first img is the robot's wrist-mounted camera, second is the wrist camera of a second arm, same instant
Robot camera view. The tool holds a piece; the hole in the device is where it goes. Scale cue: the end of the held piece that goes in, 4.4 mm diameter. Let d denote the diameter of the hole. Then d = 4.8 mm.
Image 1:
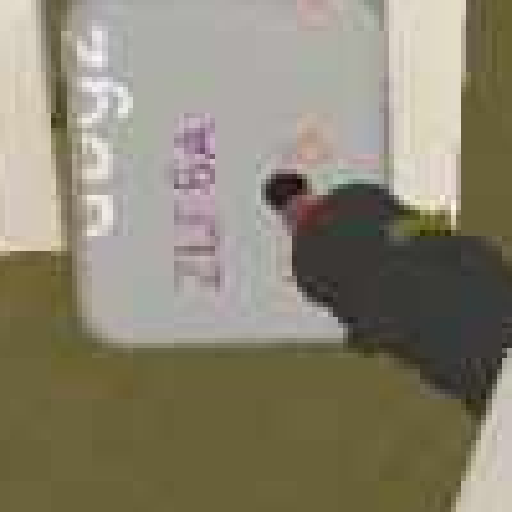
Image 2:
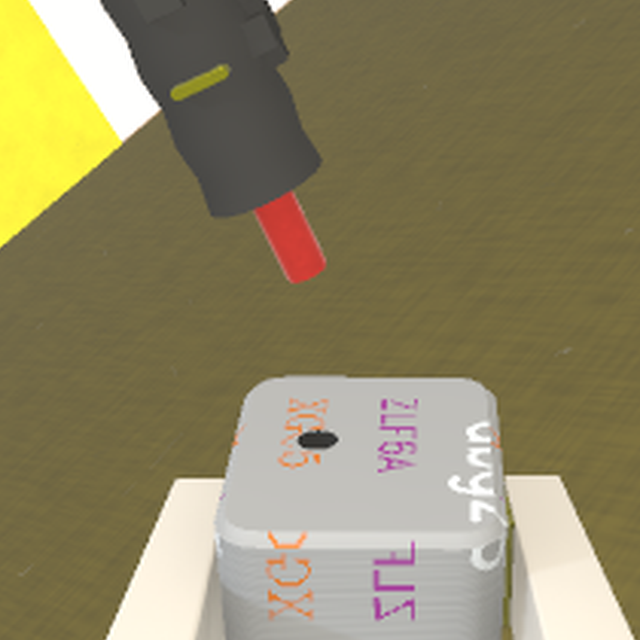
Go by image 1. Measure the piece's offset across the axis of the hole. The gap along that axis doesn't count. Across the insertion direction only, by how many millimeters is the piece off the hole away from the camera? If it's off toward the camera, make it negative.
-6 mm
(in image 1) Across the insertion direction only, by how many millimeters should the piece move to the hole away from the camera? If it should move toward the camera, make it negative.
+6 mm
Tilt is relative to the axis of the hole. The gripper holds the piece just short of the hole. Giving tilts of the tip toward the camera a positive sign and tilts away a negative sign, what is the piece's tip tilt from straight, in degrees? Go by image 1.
+5°
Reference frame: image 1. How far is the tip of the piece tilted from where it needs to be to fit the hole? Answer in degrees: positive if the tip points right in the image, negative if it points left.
-23°
